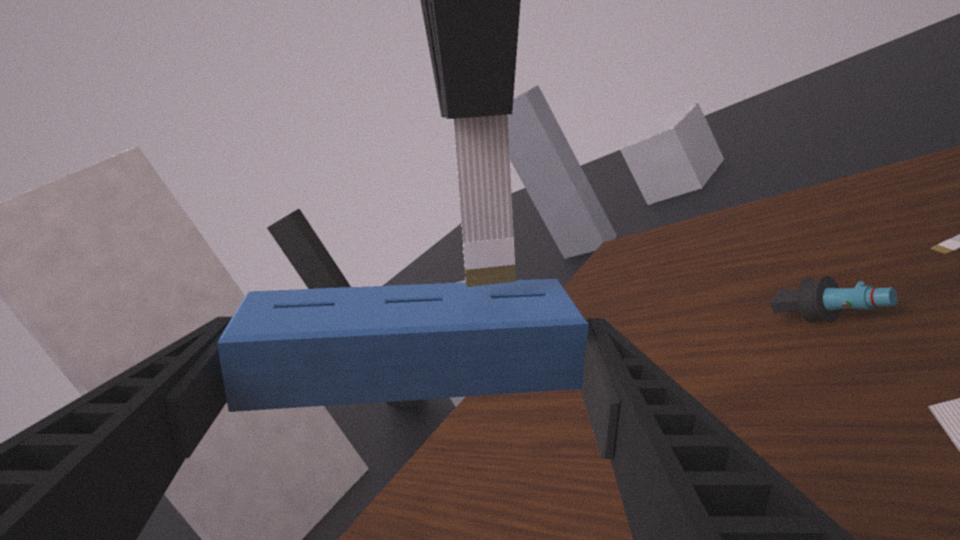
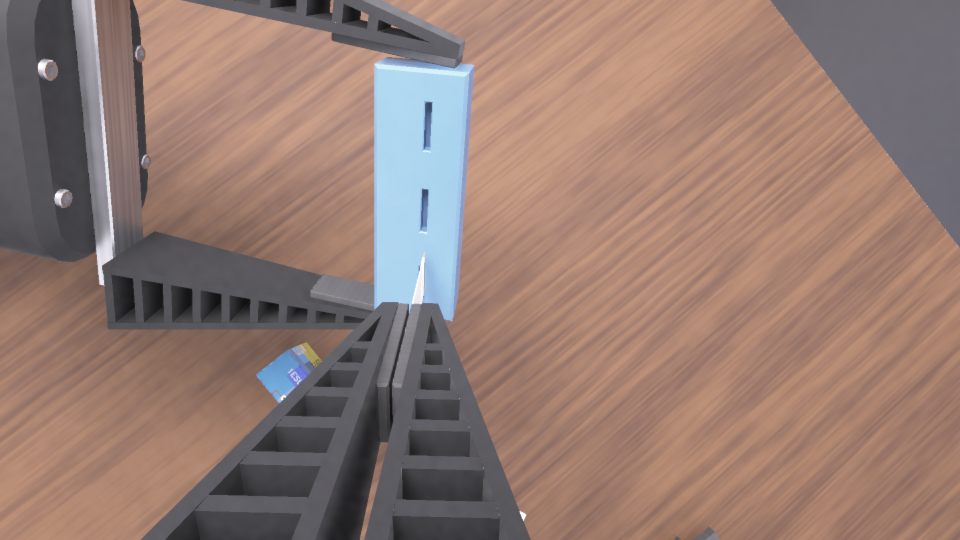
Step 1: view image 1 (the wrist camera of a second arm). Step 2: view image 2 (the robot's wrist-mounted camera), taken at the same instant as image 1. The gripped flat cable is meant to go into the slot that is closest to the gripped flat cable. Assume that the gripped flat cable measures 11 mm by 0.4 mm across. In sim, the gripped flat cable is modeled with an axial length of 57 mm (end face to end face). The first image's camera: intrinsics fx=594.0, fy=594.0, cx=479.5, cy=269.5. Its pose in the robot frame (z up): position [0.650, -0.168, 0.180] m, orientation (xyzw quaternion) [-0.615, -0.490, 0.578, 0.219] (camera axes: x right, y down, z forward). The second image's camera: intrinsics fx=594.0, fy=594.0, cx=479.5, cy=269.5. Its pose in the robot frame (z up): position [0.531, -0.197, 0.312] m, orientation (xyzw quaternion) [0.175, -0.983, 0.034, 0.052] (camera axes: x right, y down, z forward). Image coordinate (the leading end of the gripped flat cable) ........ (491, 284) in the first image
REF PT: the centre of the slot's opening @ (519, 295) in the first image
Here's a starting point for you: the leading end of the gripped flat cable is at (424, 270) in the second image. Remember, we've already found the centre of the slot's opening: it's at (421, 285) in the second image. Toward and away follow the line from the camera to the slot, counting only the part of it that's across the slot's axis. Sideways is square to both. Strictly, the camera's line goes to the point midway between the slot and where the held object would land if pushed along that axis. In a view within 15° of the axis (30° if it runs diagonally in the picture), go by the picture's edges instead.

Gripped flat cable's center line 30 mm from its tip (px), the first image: (482, 144)
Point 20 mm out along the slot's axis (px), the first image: (522, 206)
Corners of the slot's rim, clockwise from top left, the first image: (491, 294), (545, 292), (547, 295), (492, 297)
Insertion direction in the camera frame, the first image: [-0.01, 0.94, 0.35]
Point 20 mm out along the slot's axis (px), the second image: (408, 321)
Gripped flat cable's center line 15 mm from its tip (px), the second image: (419, 293)
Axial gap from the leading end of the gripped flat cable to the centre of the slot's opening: 2 mm
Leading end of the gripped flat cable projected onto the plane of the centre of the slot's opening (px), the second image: (425, 266)
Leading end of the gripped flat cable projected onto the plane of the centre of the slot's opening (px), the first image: (491, 294)

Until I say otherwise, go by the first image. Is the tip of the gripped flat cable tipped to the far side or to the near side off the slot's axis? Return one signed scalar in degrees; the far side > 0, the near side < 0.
-3

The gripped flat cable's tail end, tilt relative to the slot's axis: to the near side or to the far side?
Far side

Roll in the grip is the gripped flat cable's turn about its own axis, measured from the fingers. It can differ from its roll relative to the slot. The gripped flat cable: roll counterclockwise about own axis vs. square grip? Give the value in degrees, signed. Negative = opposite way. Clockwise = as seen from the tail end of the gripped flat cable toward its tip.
-1

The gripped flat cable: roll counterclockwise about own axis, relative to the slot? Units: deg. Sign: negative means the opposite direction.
1

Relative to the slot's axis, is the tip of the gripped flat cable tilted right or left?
Right

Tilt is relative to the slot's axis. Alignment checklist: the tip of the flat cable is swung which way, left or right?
right

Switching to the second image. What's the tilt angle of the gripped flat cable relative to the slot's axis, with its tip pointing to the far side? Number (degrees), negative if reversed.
5

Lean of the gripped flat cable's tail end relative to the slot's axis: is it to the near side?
Yes
